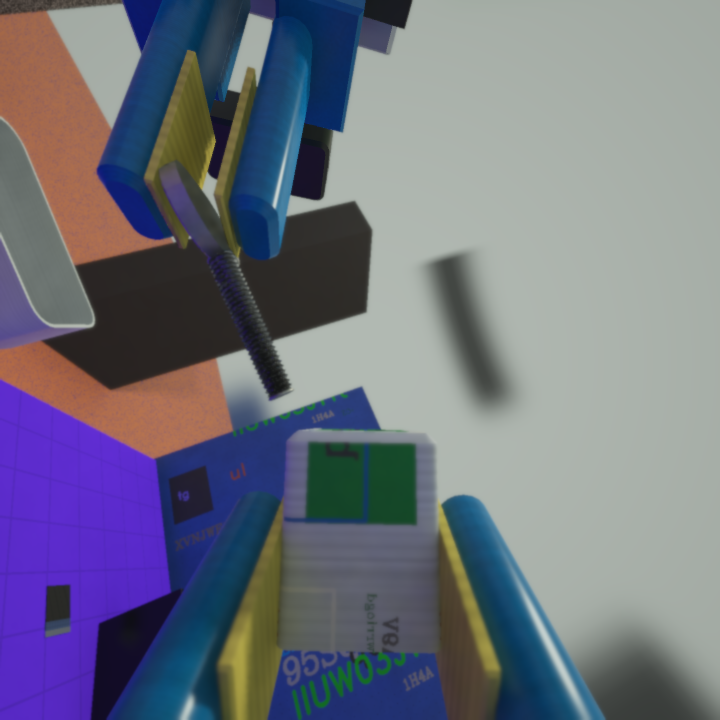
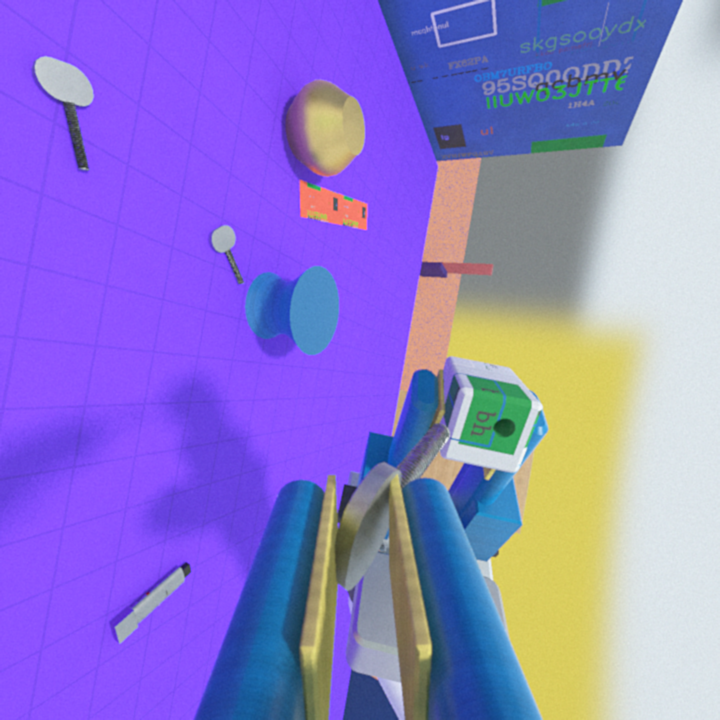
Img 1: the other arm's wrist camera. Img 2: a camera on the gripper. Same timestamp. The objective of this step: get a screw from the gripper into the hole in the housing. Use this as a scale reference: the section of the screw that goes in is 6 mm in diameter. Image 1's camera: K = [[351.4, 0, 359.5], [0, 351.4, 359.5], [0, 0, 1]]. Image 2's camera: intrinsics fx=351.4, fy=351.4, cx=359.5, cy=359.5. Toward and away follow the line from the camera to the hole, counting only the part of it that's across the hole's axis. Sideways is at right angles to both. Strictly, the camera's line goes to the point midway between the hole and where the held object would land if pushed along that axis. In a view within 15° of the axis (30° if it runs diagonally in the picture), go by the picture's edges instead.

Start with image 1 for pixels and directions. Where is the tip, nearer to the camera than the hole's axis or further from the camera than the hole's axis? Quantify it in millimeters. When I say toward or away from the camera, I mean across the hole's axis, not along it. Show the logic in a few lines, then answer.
Image 1: tip at (282, 395), hole at (377, 430)
Image 2: tip at (440, 431), hole at (504, 428)
Let g be the gap along the axis, d the offset away from image 1's camera, and s the offset to the right in image 1
s ≈ -20.3 mm
In image 1 it looks 6.8 mm out along the axis: 1.0 g + 0.02 d = 6.8
In image 2 it looks -6.4 mm out along the axis: 0.54 g - 0.67 d + 0.51 s = -6.4
Solving: g = 6.8 mm, d = -0.4 mm
=> nearer, 0.4 mm

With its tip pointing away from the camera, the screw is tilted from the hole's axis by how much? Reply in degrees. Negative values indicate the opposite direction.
+3

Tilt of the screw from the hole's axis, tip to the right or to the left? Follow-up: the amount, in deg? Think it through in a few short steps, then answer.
Tip at (282, 395)
50 mm back along its center line: (189, 189)
If it were straight, that would be at (293, 182)
The difference has a component of 99.5 px to the left
At about 4.5 px/mm, that's 99.5 / 4.5 = 22.1 mm
Its rear end leans asin(22.1 / 50) = 26° that way, so its tip points to the right
=> right, 26°

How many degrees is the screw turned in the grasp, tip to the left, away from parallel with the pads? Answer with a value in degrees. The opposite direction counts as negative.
-32

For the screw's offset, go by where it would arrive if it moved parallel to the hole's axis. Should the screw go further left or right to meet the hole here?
right

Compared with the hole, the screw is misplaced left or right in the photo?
Left

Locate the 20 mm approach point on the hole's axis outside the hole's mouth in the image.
(378, 338)

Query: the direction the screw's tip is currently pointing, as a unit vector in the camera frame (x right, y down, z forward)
[0.42, 0.90, -0.07]

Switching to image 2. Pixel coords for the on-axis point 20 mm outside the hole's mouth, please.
(526, 467)

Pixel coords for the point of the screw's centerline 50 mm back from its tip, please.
(344, 554)

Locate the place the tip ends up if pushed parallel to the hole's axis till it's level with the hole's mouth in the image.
(438, 420)

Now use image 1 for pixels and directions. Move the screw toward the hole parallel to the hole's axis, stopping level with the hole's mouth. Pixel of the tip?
(280, 429)

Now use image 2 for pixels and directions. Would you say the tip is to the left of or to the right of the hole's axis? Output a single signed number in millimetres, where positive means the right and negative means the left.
-17.9

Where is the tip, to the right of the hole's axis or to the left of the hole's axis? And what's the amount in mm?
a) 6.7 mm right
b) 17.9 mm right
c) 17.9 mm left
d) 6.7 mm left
c
